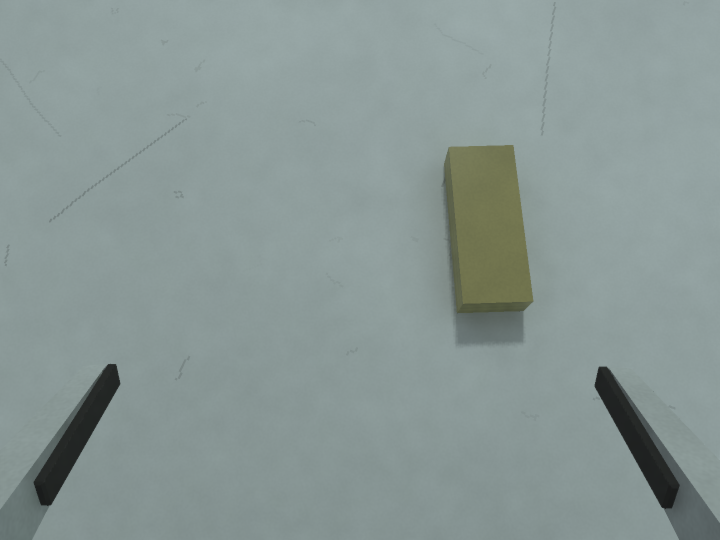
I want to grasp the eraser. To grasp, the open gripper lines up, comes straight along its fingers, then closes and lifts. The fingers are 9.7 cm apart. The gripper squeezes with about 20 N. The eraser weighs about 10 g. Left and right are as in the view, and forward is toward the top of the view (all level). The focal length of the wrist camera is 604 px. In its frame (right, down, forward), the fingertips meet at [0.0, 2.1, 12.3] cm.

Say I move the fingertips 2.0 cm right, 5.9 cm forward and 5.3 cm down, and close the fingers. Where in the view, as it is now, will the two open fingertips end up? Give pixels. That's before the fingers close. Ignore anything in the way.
[269, 210] and [574, 212]

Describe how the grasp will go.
It's held firmly, and lifts cleanly.

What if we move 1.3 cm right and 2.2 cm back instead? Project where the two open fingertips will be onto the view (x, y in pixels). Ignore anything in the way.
[170, 489] and [675, 491]

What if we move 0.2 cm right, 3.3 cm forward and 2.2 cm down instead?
[174, 256] and [553, 258]
